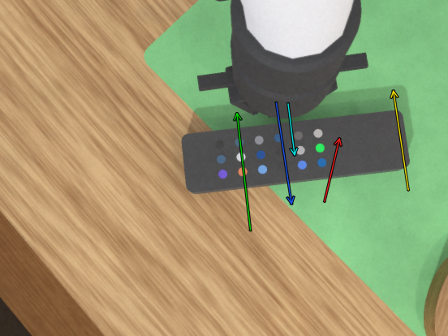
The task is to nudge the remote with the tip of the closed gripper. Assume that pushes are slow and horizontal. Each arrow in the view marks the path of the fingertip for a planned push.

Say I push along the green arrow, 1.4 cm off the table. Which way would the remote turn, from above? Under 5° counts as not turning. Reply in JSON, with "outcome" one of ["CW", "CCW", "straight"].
{"outcome": "CW"}
